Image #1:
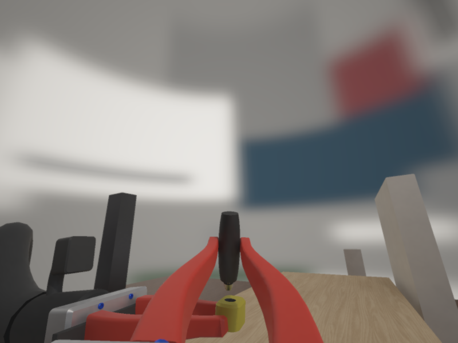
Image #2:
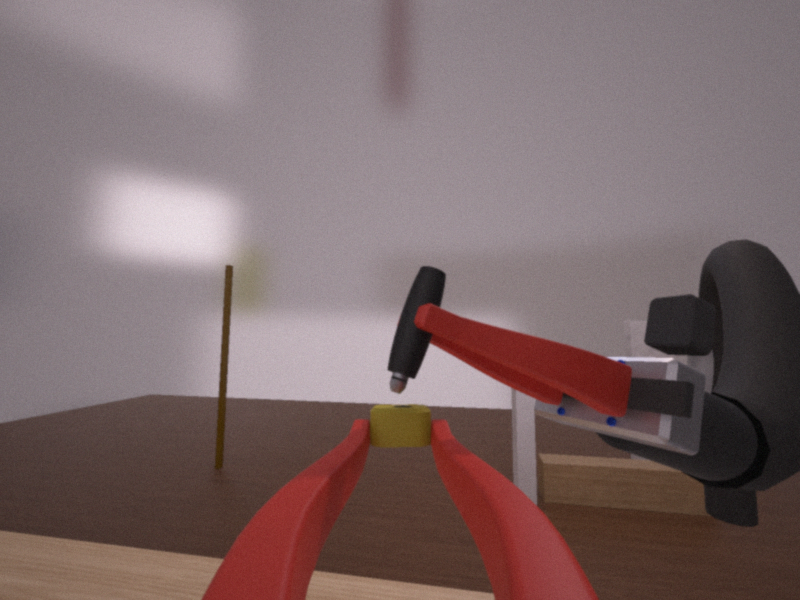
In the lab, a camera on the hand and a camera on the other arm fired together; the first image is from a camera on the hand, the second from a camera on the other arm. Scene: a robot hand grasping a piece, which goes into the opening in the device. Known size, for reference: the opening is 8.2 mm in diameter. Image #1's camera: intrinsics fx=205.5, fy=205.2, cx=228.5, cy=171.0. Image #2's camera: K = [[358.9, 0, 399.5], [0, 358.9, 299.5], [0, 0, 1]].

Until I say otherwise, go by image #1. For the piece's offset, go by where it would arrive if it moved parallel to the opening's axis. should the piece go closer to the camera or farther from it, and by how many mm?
closer to the camera, 4.4 mm
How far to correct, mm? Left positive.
-1.9 mm
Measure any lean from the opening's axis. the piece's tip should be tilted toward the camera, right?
yes
